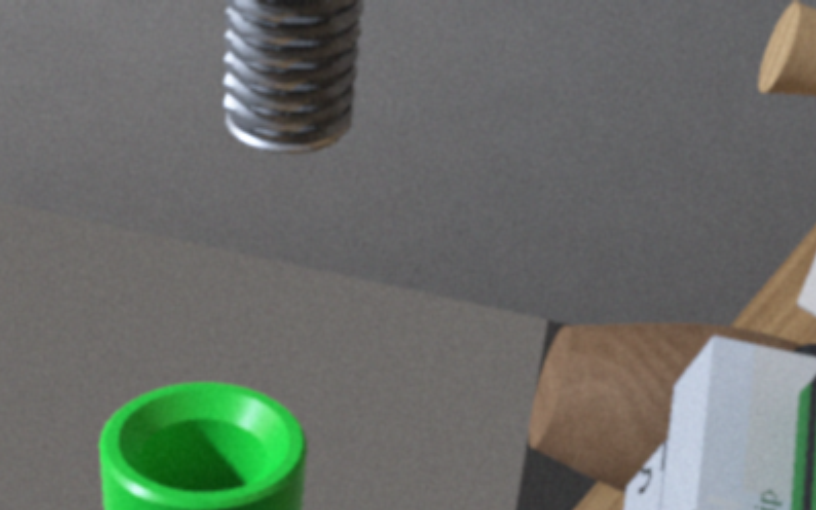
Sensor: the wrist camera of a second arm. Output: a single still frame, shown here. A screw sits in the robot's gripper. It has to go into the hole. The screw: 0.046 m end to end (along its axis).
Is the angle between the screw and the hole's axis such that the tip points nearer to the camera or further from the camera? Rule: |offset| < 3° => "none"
Further
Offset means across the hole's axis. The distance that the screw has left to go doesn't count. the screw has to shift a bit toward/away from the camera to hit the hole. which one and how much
toward, 1.1 mm
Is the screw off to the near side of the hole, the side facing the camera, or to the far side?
far
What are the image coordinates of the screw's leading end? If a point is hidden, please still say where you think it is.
(288, 122)
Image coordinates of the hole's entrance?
(203, 438)
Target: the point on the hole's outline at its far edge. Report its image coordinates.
(205, 401)
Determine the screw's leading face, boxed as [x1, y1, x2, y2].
[226, 90, 350, 156]
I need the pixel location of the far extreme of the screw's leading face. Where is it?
(287, 90)
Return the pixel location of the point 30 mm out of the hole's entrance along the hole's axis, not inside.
(204, 10)
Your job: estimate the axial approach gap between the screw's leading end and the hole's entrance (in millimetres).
23.2
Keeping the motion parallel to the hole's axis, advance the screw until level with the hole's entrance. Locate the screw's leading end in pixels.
(272, 431)
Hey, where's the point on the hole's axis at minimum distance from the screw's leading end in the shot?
(204, 129)
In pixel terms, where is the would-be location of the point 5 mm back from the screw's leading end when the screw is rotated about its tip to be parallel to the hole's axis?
(292, 37)
